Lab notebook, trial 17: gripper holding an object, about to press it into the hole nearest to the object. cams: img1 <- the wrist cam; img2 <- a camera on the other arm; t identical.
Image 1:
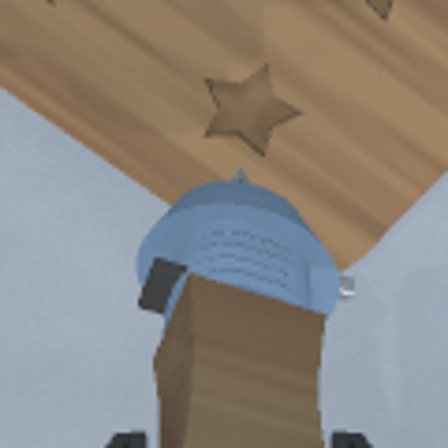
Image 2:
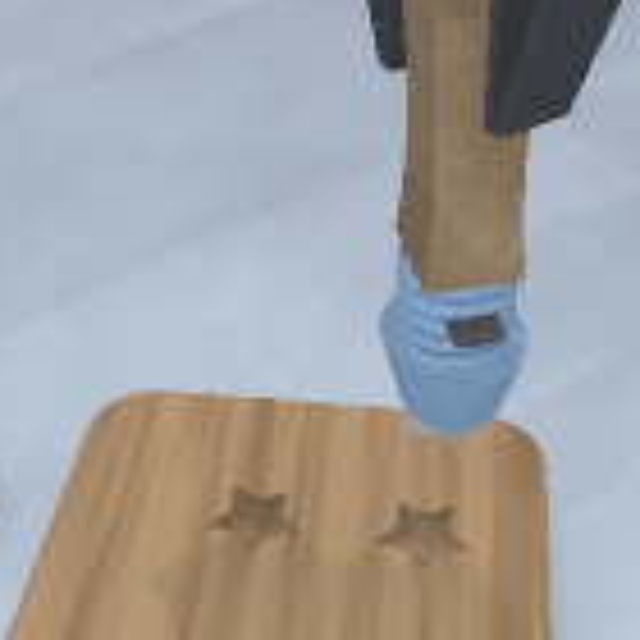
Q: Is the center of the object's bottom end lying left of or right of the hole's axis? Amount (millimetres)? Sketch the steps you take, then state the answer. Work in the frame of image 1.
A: Tip at (238, 209), hole at (248, 110)
Gap along the axis ≈ 25.3 mm
Pushed straight in, it lands at (248, 124)
Its miss has a component of 1.9 px right
Scale that way ≈ 6.75 px/mm
Offset = 1.9 / 6.75 = 0.3 mm
Answer: right, 0.3 mm
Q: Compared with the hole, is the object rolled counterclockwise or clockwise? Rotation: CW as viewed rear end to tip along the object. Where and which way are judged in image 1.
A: counterclockwise
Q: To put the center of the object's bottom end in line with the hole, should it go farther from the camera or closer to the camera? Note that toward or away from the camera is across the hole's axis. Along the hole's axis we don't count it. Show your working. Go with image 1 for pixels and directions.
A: Image 1: tip at (238, 209), hole at (248, 110)
Image 2: tip at (447, 420), hole at (423, 534)
Let g be the gap along the axis, d the offset away from image 1's camera, and s the offset to the right in image 1
s ≈ 0.3 mm
In image 1 it looks 13.0 mm out along the axis: 0.43 g + 0.9 d = 13.0
In image 2 it looks 17.2 mm out along the axis: 0.63 g + 0.42 d + 0.65 s = 17.2
Solving: g = 25.5 mm, d = 2.3 mm
Answer: closer
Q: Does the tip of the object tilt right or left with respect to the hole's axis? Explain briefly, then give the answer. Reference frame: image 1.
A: Tip at (238, 209)
30 mm back along its center line: (238, 342)
If it were straight, that would be at (222, 342)
The difference has a component of 15.8 px right
At about 8.98 px/mm, that's 15.8 / 8.98 = 1.8 mm
Its rear end leans asin(1.8 / 30) = 3° that way, so its tip points left
Answer: left
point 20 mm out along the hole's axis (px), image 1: (240, 174)
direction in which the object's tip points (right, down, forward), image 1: [0.00, -0.46, 0.89]
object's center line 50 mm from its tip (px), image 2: (467, 98)
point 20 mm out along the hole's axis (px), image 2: (431, 451)
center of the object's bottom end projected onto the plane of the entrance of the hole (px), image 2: (434, 528)
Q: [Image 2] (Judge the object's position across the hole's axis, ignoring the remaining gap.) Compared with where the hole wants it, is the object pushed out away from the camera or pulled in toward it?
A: Pushed out
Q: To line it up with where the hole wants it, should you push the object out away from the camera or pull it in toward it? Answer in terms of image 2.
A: Pull in
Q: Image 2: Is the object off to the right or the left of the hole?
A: It's off to the right.
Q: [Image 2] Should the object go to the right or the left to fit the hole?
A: It should go to the left.
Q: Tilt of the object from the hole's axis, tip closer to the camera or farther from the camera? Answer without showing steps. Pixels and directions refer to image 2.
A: closer
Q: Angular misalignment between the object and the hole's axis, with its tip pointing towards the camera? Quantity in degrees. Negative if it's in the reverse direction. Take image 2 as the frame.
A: 3
